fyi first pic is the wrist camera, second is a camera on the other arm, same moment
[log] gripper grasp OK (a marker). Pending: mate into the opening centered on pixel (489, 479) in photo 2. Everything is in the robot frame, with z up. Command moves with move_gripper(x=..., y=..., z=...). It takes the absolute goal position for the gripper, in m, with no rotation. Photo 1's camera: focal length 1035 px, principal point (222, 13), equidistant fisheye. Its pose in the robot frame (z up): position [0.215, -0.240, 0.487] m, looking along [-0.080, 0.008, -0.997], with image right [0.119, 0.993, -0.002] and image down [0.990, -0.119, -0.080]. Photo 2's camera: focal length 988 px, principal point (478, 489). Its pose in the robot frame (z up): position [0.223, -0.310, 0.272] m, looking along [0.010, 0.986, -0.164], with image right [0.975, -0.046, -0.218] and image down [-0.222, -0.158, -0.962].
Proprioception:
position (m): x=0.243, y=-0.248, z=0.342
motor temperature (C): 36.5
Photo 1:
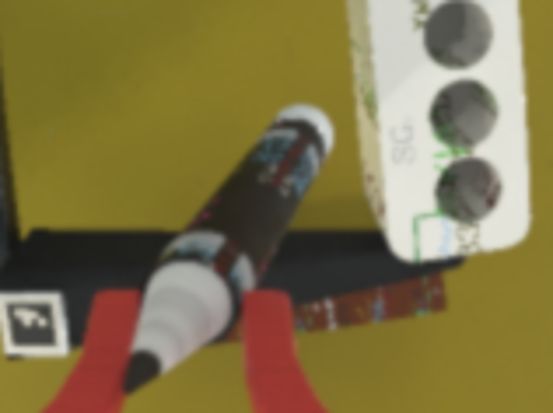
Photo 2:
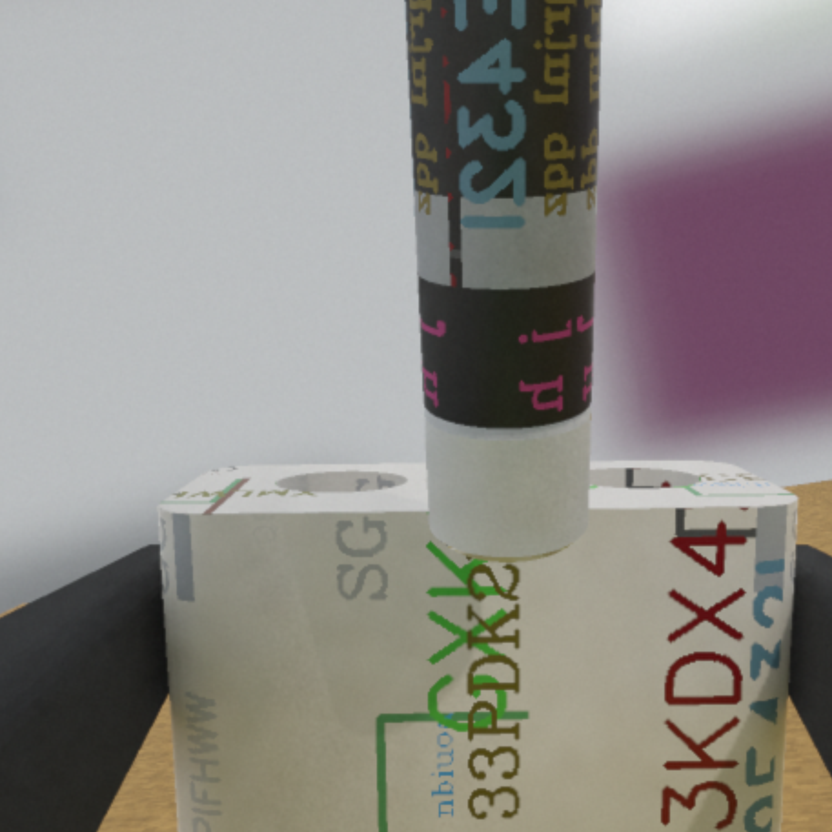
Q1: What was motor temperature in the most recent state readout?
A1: 36.5 C

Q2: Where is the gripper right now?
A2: x=0.243, y=-0.248, z=0.342
